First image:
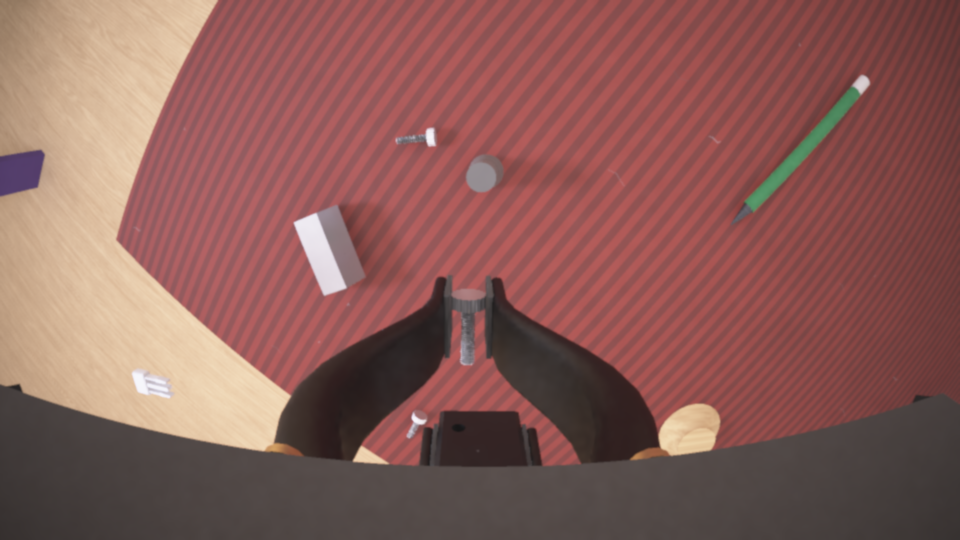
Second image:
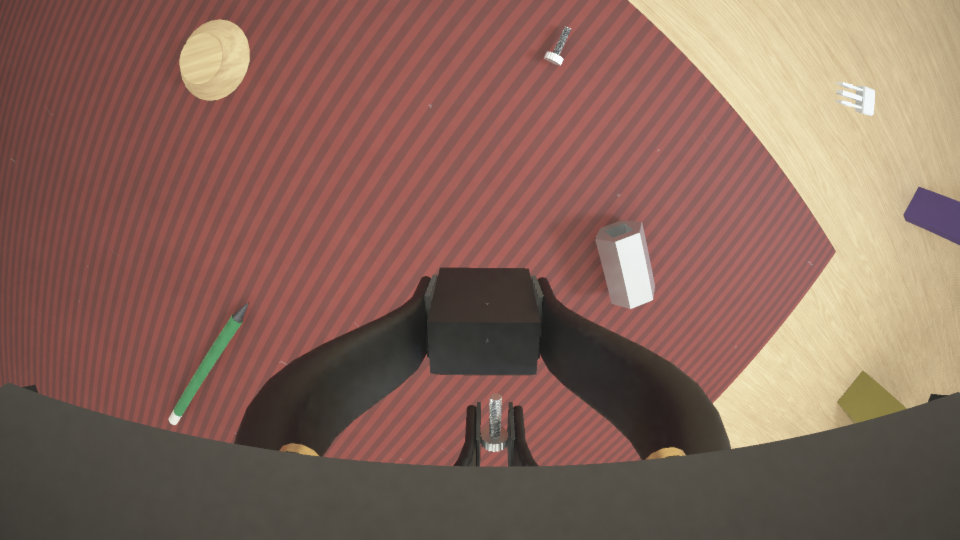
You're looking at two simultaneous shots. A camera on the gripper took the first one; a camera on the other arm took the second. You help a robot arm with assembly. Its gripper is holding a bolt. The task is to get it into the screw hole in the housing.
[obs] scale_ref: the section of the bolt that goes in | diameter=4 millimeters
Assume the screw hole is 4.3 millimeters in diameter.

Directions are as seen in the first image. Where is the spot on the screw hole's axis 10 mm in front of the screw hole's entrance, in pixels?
(458, 400)

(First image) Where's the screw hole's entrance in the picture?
(458, 427)

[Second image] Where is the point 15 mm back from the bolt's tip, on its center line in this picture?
(494, 430)

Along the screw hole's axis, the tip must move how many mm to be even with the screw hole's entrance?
23.0 mm

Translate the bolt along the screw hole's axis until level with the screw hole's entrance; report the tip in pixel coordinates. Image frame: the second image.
(497, 335)

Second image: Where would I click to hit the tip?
(495, 396)

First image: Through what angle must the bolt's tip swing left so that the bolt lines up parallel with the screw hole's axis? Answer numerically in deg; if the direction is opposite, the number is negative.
0

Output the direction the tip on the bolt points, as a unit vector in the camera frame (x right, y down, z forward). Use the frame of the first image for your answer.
[-0.02, 0.96, 0.27]

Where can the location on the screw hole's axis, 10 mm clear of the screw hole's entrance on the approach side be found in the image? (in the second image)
(505, 364)

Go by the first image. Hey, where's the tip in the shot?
(467, 362)

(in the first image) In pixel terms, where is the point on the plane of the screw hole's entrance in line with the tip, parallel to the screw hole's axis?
(467, 427)

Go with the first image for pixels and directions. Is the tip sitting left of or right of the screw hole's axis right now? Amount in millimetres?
2.6 mm right

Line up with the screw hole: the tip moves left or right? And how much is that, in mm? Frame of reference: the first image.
2.6 mm left

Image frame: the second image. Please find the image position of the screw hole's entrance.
(506, 335)

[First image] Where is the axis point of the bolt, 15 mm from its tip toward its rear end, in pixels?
(468, 313)

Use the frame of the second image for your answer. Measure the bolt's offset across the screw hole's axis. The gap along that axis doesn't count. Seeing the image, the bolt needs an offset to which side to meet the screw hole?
The right
